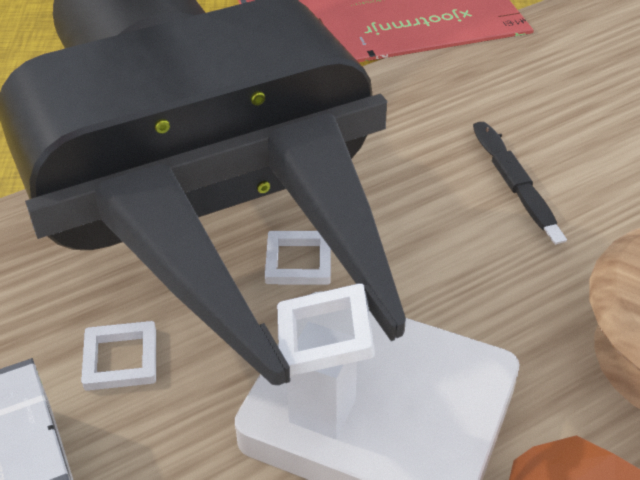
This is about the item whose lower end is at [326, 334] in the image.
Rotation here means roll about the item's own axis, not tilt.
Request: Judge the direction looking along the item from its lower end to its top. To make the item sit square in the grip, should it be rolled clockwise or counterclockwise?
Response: clockwise
